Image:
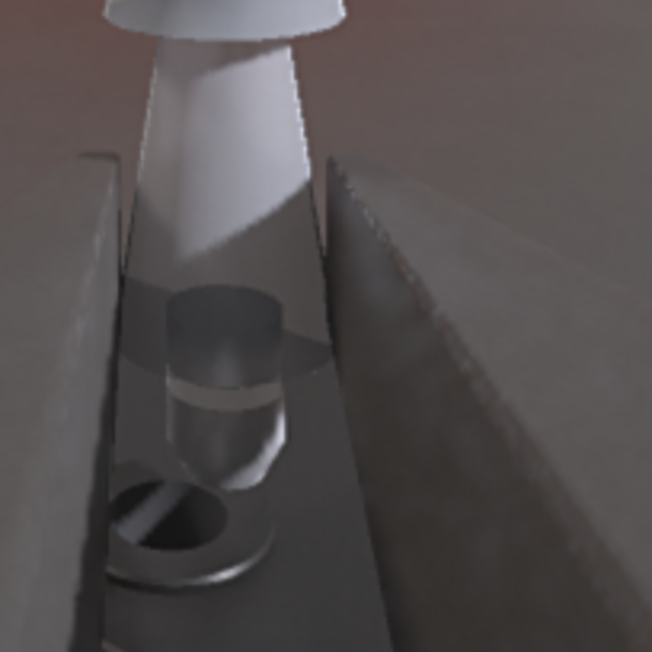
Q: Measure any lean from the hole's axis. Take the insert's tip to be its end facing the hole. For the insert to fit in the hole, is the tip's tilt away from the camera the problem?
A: No
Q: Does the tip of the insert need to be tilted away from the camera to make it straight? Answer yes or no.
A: yes
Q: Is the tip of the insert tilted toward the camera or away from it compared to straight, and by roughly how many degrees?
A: Toward the camera, 4°
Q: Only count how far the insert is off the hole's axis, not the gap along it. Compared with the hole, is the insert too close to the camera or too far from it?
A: Too close
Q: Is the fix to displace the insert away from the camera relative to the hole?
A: Yes
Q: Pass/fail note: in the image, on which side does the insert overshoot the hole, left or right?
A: Right
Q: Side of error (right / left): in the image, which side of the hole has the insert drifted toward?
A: Right
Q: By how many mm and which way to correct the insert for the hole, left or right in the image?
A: 6 mm left
